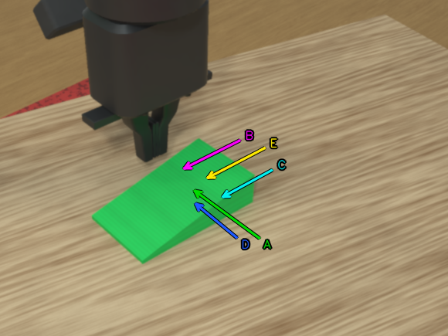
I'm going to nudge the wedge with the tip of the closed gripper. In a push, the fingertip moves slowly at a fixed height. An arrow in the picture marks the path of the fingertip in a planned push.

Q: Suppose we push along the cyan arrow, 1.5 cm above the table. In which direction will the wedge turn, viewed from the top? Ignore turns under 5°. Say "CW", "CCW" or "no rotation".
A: CW
